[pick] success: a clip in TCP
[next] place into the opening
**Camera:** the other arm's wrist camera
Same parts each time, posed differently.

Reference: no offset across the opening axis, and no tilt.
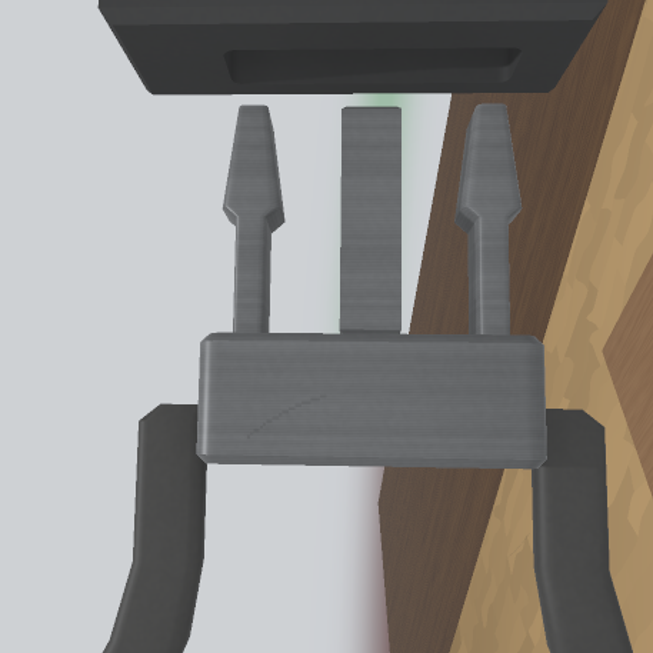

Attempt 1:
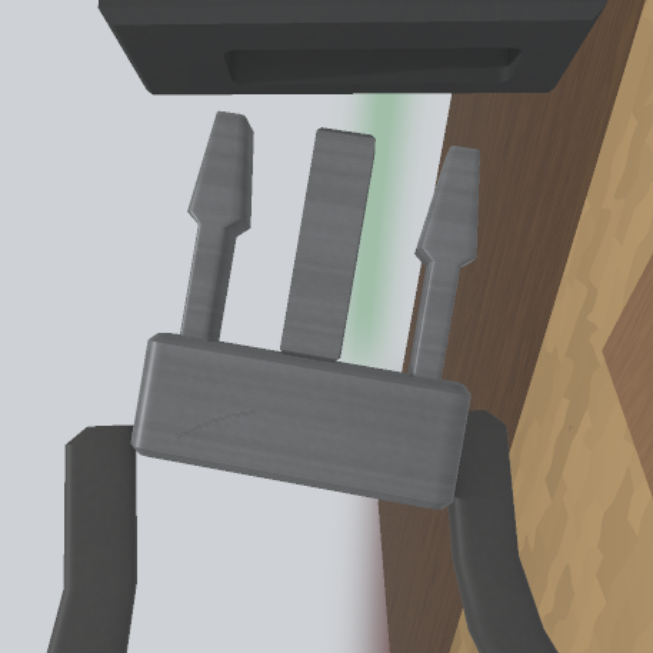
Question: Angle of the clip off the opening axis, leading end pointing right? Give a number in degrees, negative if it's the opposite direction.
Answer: 9.2
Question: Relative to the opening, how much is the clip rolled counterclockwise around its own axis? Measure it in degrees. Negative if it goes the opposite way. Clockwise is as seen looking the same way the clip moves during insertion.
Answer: 0.9
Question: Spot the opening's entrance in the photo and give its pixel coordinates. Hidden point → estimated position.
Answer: (370, 67)
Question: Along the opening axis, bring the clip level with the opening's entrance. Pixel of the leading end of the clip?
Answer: (348, 67)
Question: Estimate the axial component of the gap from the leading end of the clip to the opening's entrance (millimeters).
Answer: 9.1 mm

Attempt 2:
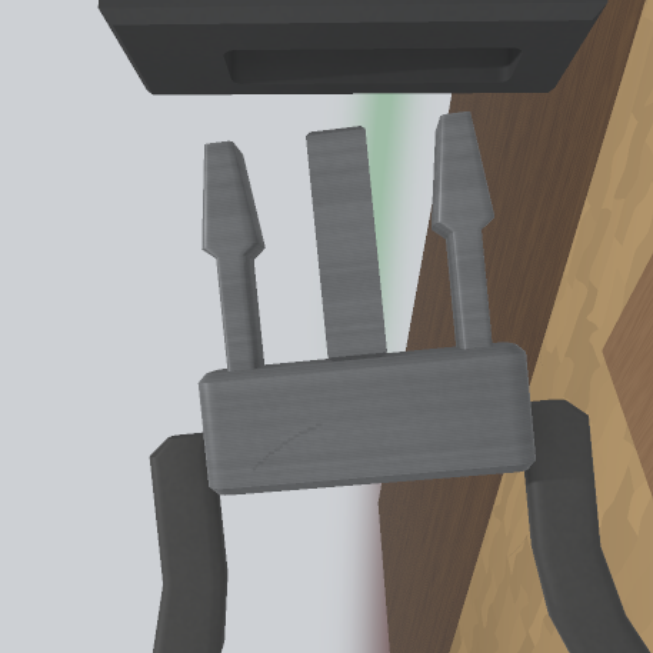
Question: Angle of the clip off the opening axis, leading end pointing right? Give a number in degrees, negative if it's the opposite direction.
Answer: -6.1
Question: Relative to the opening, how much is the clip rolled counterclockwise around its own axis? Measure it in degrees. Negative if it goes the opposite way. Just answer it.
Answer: 2.8
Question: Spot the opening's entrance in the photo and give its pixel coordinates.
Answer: (370, 67)
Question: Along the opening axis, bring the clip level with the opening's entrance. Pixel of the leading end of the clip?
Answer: (337, 66)
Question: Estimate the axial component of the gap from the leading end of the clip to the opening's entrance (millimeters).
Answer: 8.8 mm

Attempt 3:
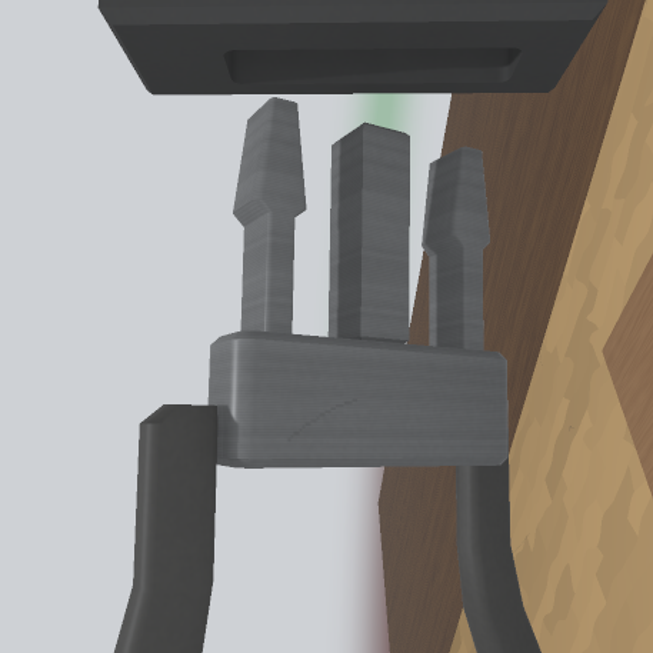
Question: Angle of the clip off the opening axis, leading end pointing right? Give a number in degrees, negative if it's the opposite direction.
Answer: 0.3
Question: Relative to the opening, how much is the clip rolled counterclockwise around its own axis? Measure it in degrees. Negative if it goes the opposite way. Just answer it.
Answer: -30.8
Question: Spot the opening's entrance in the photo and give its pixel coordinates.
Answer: (370, 67)
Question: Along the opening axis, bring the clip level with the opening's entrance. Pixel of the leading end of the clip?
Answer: (370, 85)
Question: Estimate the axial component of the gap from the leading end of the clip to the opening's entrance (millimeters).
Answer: 6.8 mm

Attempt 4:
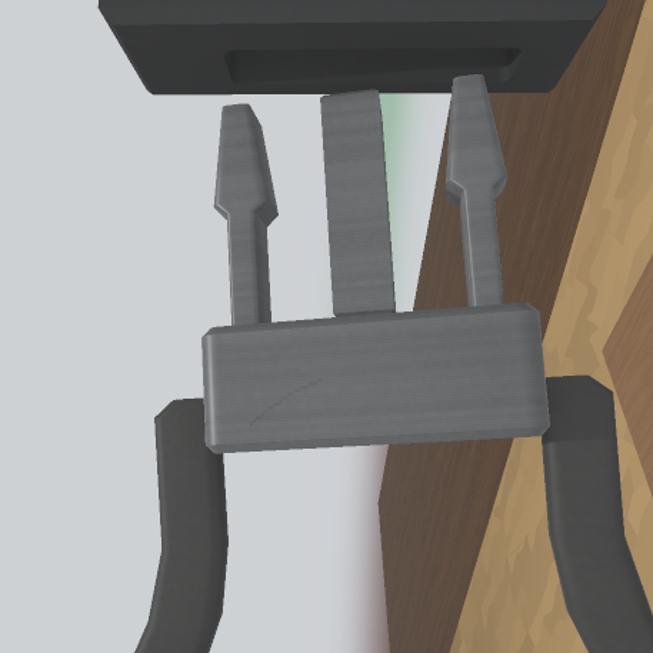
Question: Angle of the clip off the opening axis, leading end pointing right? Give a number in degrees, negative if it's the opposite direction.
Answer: -4.1
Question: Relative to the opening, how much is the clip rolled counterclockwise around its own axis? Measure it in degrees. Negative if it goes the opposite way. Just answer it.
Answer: 6.2
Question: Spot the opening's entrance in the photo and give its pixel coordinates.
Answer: (370, 67)
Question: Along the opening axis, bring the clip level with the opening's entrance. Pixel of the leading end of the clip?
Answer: (352, 70)
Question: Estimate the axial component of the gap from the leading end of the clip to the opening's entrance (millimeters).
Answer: 4.4 mm

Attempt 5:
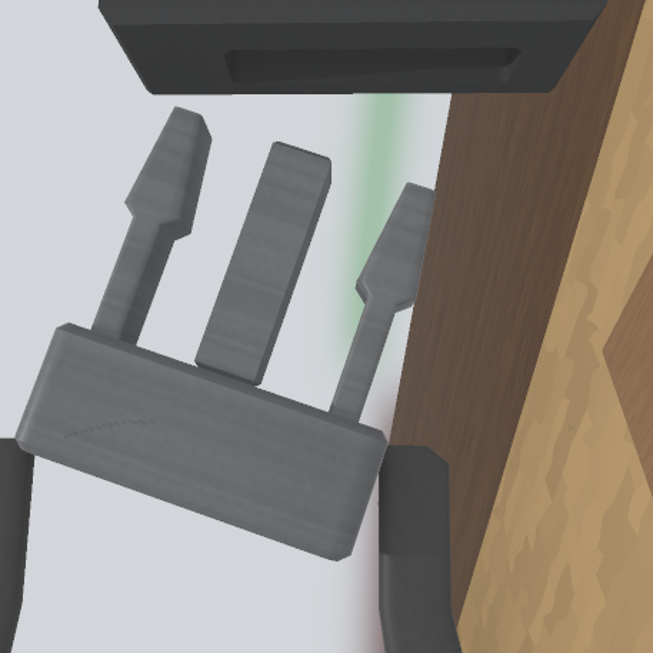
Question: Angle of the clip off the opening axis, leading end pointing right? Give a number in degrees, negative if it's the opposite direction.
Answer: 18.2
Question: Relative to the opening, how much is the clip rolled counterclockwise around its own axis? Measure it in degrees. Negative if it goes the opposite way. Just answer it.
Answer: -1.4
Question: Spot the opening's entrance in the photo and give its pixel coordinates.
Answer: (370, 67)
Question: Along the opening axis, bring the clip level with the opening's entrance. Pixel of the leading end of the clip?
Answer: (306, 56)
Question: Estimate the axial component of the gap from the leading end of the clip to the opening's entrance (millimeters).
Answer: 12.7 mm

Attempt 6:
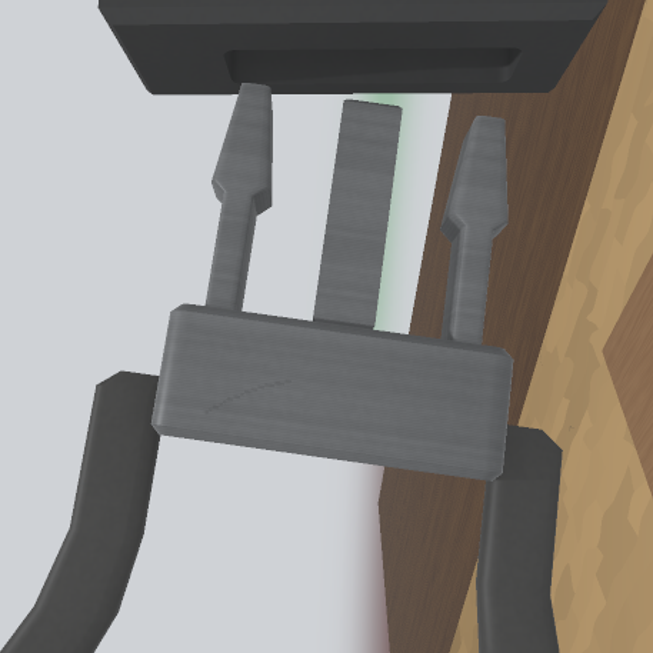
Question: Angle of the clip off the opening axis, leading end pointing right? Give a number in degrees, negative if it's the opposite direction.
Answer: 6.9
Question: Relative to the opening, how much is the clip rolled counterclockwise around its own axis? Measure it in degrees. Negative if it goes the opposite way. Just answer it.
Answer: -3.4
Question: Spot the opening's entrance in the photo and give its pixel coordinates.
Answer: (370, 67)
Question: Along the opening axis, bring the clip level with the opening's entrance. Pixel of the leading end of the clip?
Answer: (370, 67)
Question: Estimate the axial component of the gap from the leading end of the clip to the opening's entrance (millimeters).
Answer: 6.1 mm
